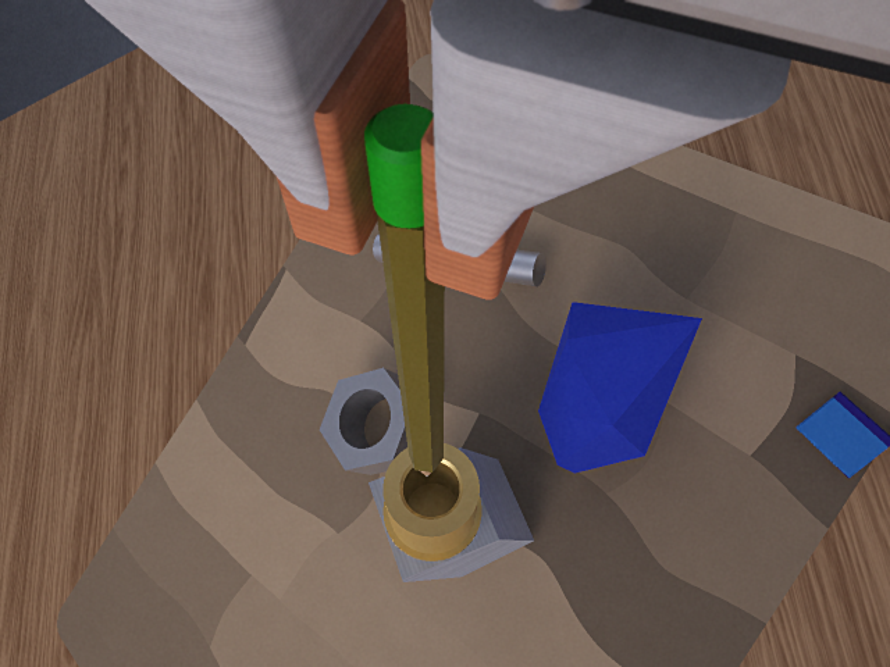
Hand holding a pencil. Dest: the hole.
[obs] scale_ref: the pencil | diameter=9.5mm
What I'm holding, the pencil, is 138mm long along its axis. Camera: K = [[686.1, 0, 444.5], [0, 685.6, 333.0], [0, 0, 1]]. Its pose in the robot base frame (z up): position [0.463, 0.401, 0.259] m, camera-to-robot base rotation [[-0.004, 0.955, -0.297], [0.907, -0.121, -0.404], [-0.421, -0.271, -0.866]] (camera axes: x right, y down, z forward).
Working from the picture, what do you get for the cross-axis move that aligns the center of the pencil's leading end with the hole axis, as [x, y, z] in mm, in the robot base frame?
[1.9, 1.2, -0.1]

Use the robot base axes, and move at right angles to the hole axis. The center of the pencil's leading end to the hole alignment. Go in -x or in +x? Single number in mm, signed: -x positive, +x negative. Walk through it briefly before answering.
Move right ≈ 1.0 mm, along [-0.07, 0.90, -0.43]
Move away from the camera ≈ -2.0 mm, along [-0.98, -0.15, -0.14]
x: 1.0 × -0.07 + -2.0 × -0.98 = 1.9 mm
So: -1.9

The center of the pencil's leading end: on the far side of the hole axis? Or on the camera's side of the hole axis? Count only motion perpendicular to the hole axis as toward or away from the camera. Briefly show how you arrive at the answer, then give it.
Leading end at (427, 474), hole at (431, 487)
Gap along the axis ≈ 6.8 mm
Pushed straight in, it lands at (427, 481)
Its miss has a component of 6.6 px away from the camera
Scale that way ≈ 3.28 px/mm
Offset = 6.6 / 3.28 = 2.0 mm
So: far side

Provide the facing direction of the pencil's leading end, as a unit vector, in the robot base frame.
[0.19, -0.42, -0.89]

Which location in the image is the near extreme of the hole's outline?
(433, 516)

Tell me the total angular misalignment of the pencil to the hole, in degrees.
0 degrees
